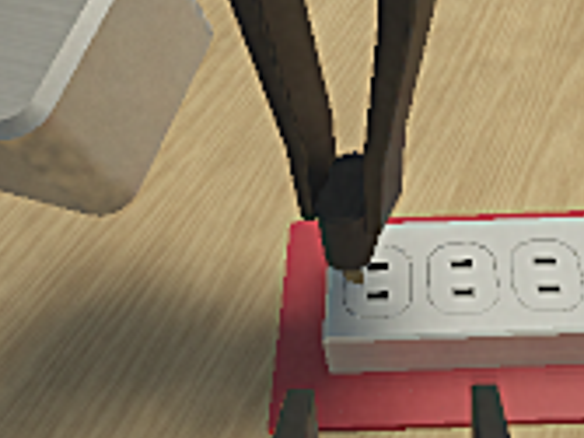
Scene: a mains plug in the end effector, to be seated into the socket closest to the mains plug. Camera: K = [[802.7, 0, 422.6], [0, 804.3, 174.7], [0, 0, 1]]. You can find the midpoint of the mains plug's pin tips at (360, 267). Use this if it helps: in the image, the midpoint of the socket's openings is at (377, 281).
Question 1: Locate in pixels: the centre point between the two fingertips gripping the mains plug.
(352, 204)
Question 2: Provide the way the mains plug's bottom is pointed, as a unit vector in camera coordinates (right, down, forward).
[0.02, 0.67, 0.75]
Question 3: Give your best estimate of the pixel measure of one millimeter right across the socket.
2.7
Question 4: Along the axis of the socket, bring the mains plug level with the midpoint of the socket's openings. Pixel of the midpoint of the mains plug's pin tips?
(362, 280)
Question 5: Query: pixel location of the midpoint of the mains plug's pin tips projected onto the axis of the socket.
(376, 268)
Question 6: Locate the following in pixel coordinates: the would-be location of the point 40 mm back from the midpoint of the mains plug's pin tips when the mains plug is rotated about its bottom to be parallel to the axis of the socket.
(349, 194)
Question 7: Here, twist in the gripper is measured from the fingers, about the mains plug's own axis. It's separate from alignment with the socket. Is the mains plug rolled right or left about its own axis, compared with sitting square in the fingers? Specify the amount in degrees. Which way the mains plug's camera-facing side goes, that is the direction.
right, 4 deg
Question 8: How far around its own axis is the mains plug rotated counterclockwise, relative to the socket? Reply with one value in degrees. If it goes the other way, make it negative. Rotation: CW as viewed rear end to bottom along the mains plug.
-15
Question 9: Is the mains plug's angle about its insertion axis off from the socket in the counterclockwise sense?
No.
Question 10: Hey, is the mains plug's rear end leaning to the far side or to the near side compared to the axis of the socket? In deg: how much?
near side, 1 deg
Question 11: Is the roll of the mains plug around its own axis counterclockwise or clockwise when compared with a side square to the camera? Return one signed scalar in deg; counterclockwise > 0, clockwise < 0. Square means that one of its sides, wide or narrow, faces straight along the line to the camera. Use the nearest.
-23
